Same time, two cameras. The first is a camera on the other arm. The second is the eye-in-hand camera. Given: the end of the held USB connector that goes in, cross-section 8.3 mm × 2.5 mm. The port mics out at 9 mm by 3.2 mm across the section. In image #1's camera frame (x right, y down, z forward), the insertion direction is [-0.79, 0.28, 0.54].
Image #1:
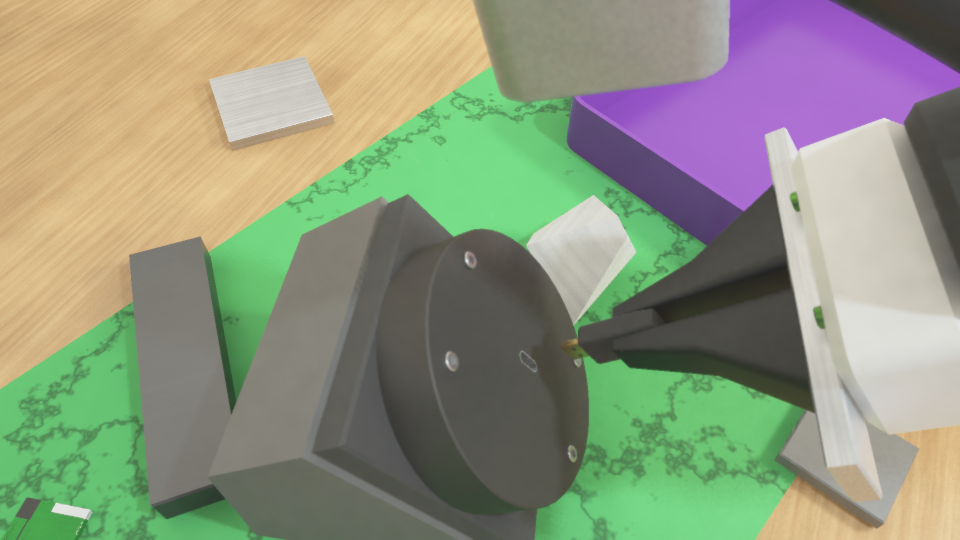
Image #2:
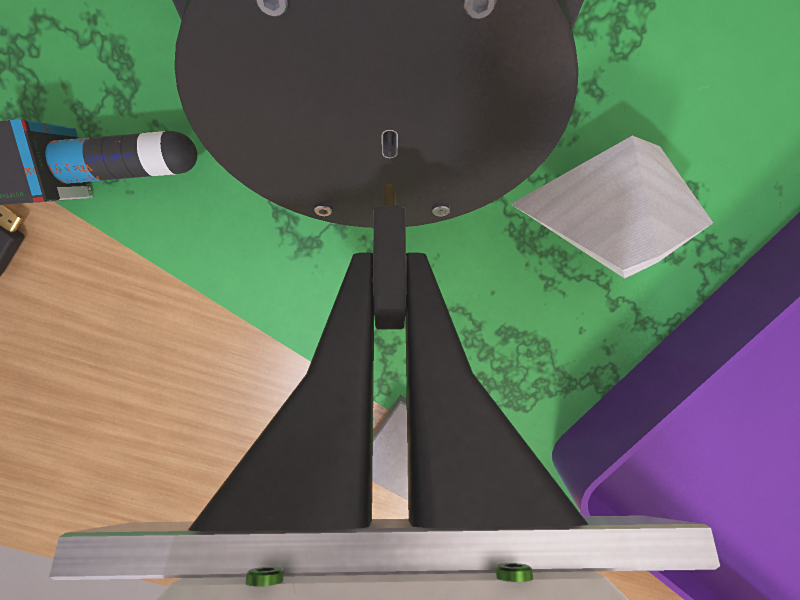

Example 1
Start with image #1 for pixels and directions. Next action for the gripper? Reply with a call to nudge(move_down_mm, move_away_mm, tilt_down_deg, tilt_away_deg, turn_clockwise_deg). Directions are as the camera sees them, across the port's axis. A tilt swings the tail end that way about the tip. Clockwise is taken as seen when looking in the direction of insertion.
nudge(0.1, 0.3, 0, 0, 0)

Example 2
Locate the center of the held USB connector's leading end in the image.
(567, 351)

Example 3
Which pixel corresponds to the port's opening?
(528, 361)

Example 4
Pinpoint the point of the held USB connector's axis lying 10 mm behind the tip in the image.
(597, 343)

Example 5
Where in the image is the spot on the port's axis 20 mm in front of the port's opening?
(585, 347)

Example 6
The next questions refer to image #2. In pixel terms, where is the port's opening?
(389, 144)

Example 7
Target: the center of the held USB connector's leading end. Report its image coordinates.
(389, 194)

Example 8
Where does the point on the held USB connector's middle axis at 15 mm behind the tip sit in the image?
(389, 254)

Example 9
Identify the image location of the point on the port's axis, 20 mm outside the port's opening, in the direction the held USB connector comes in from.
(389, 217)

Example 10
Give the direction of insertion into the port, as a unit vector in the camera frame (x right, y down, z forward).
[-0.01, -0.93, 0.38]

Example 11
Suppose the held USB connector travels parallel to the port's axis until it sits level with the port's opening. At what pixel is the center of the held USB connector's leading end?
(389, 143)

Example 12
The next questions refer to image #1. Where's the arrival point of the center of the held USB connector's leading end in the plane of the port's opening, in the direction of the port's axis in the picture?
(527, 361)
